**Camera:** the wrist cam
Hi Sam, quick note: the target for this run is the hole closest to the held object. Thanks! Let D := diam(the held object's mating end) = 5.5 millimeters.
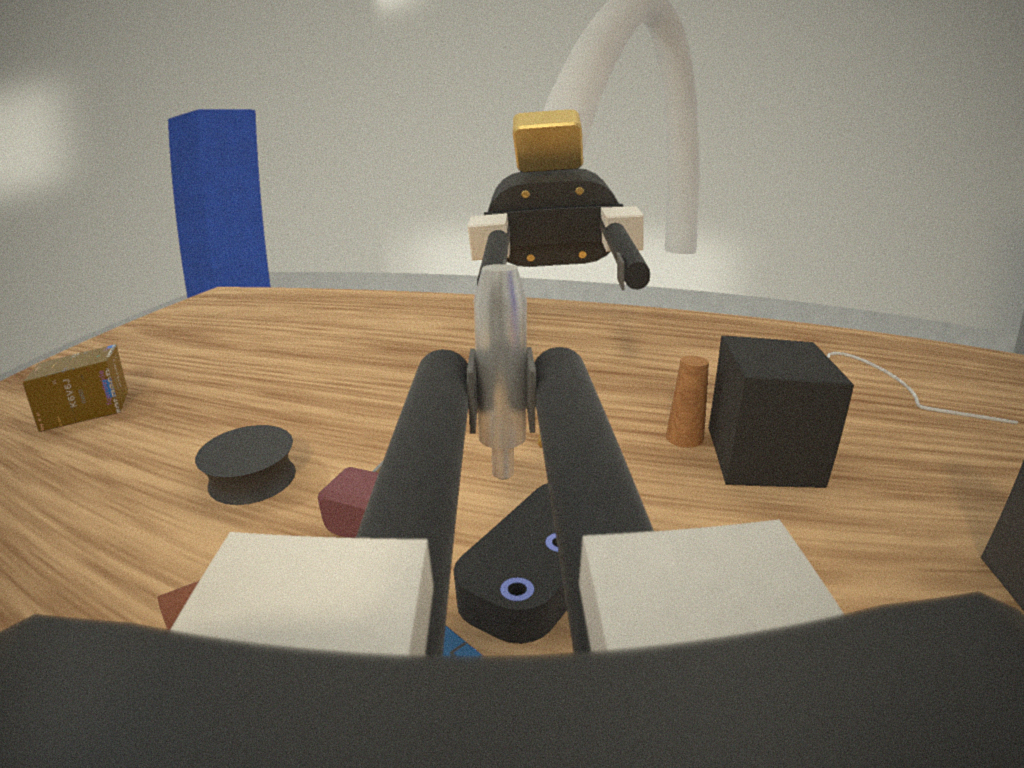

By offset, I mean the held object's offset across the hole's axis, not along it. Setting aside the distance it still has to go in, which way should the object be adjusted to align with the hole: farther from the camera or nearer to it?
Farther
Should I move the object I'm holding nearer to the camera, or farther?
I should move it farther.
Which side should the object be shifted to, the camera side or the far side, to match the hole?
The far side, 2.3 mm.
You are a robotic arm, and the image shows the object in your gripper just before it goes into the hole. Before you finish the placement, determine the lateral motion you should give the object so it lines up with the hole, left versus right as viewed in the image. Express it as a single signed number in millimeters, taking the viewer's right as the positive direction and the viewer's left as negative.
+3.3 mm
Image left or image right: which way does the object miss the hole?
Image left
